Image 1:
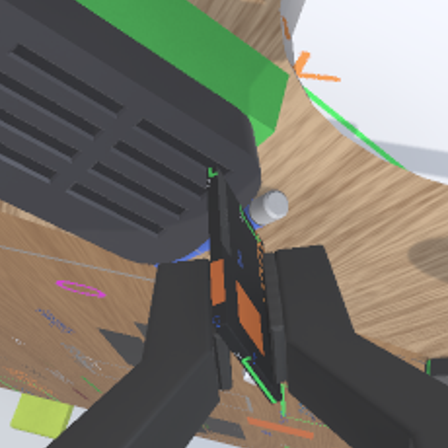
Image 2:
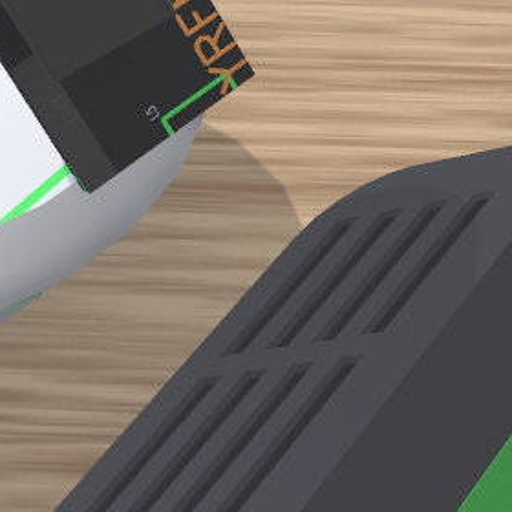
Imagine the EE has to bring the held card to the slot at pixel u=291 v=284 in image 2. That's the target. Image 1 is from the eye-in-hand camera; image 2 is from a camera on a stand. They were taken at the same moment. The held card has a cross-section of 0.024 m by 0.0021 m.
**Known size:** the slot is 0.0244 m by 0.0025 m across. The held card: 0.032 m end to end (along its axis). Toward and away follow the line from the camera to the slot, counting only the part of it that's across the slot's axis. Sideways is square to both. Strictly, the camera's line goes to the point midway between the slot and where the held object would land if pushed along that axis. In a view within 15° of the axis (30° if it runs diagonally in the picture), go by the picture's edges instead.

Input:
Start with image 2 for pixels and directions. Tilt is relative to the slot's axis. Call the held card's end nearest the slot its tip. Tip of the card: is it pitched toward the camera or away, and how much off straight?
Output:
Away, 2.2°
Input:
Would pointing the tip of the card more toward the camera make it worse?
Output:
No
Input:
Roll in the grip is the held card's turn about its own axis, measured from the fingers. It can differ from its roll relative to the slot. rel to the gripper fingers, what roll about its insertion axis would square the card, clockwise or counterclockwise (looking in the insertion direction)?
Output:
clockwise
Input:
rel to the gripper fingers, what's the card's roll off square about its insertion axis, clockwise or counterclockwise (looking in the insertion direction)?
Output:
counterclockwise
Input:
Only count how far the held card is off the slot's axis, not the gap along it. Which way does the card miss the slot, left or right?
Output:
left
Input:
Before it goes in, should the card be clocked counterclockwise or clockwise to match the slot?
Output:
counterclockwise
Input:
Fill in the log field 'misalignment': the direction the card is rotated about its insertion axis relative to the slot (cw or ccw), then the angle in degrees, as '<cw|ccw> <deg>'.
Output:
cw 24.8
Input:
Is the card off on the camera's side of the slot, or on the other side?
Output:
the other side
